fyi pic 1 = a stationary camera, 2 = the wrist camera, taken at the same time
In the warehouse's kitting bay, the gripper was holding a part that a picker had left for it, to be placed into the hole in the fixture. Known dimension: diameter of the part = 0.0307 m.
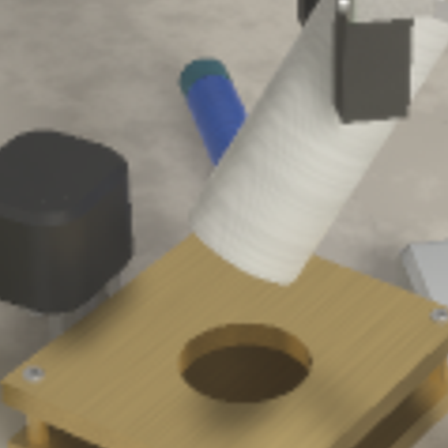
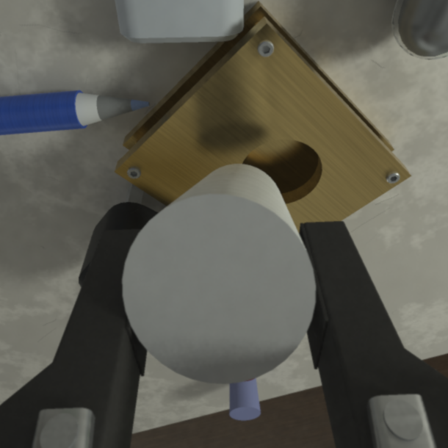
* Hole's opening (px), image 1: (244, 362)
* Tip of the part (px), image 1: (242, 245)
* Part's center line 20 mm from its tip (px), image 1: (284, 179)
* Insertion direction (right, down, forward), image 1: [-0.06, 0.78, 0.62]
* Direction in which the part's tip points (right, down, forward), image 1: [-0.55, 0.78, 0.31]
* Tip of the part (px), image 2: (238, 208)
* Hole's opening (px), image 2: (280, 174)
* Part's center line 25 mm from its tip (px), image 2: (234, 223)
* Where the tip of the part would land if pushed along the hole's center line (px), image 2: (234, 169)
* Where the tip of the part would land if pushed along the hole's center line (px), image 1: (243, 318)
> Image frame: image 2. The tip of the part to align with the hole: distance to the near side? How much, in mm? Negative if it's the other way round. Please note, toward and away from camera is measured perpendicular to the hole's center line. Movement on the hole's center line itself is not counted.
-5.8
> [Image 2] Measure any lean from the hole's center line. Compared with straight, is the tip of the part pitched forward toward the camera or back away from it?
The tip is pitched back away from the camera.
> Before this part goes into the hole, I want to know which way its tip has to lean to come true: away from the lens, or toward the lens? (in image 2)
Toward the lens
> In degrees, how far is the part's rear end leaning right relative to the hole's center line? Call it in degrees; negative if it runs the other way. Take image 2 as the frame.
0
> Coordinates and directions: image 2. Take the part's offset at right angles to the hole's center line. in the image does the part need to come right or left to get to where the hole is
right
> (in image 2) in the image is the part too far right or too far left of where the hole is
too far left
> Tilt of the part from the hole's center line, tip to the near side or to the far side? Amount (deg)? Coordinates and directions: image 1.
12° to the near side
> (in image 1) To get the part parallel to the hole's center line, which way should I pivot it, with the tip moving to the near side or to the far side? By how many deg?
12° to the far side
